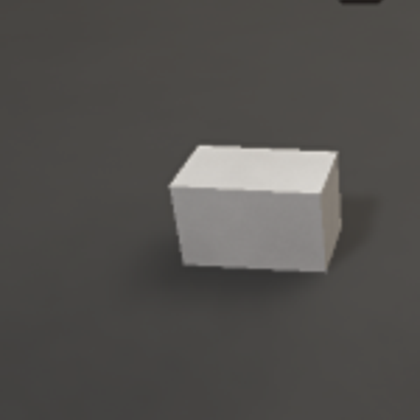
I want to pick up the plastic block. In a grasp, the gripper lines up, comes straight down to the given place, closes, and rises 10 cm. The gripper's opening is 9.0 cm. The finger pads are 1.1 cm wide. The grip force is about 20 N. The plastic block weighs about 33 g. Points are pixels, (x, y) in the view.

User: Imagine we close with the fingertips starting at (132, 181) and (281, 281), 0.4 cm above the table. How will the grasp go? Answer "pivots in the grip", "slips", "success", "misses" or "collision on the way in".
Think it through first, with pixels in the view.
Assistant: Way in: clear.
The fingers overlap it by 2.4 cm from their tips.
They meet a corner or a slope.
That's too steep for friction to hold.
Answer: slips
